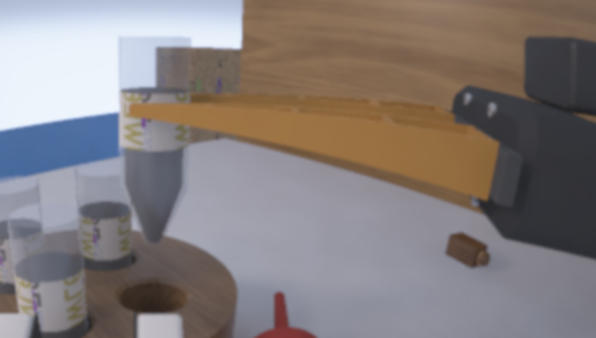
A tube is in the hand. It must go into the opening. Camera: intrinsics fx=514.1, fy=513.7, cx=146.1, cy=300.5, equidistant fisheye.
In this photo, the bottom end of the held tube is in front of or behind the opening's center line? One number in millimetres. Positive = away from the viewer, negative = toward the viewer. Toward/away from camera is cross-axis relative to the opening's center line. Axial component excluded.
0

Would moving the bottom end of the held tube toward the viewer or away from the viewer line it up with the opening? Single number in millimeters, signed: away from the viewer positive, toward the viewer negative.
0

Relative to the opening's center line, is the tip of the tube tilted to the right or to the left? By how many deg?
0°

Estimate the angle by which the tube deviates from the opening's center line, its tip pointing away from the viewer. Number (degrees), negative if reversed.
0

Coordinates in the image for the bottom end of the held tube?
(153,242)

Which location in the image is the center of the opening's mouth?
(153,294)

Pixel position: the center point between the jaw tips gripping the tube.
(145,104)

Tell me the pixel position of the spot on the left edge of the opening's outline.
(118,294)

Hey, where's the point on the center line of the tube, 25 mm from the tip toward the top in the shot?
(153,187)

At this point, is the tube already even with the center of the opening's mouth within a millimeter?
No

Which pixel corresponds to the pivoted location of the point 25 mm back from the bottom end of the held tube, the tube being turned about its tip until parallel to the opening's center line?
(153,187)

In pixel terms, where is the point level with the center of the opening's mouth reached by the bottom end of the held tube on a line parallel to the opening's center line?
(153,294)

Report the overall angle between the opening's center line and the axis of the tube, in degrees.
0
